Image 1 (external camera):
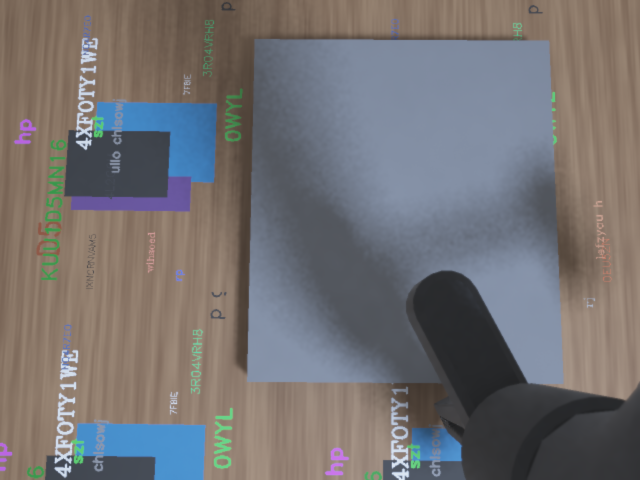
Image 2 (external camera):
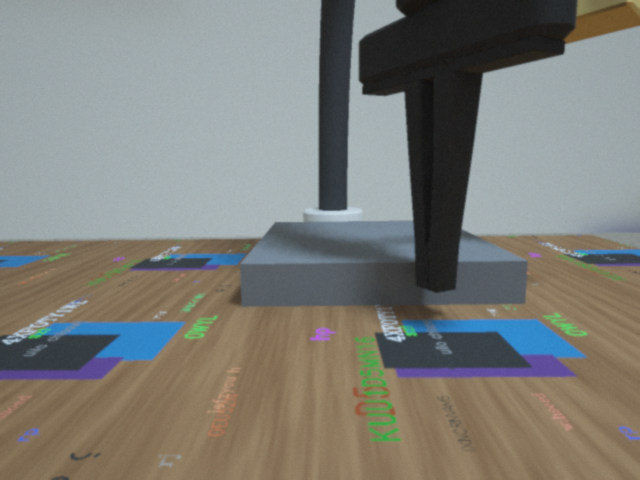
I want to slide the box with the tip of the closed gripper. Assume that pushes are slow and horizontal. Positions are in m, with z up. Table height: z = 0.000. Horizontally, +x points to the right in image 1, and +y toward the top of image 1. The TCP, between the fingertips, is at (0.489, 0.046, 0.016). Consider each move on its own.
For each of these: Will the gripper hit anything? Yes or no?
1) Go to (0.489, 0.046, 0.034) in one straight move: No
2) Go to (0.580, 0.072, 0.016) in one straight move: Yes
